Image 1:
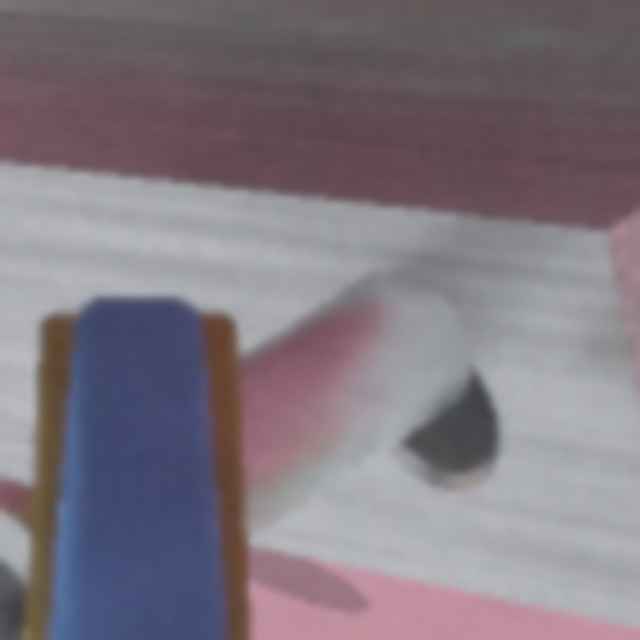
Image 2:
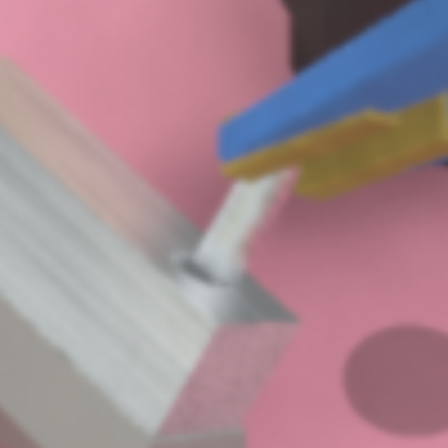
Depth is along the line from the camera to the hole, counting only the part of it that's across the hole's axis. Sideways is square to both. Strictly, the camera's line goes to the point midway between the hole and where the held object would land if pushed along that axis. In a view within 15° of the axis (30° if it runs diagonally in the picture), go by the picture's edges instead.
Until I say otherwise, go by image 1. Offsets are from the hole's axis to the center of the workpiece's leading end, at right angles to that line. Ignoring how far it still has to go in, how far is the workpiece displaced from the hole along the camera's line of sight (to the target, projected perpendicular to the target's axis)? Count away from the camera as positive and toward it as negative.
-1.8 mm

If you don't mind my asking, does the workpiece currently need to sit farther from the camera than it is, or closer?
farther

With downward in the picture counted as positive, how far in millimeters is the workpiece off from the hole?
-3.0 mm

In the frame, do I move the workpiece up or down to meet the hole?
down

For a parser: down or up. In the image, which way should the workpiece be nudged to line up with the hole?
down
